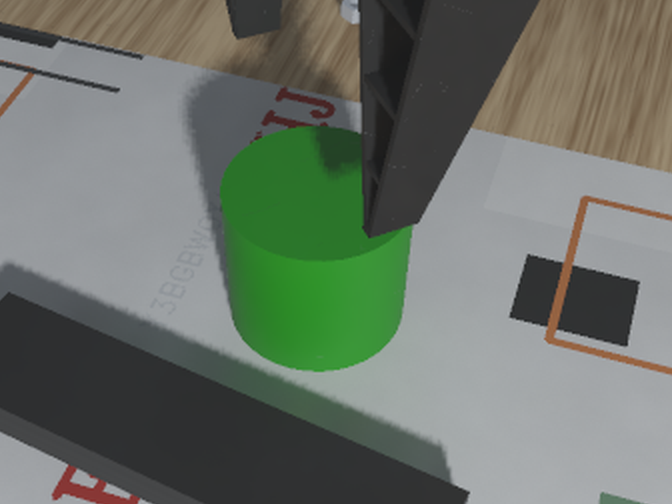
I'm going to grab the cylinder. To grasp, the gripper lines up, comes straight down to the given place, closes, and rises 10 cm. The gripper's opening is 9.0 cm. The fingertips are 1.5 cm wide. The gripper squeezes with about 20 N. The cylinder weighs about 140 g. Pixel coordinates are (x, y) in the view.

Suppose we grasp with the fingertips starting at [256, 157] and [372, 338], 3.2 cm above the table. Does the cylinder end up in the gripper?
Yes.
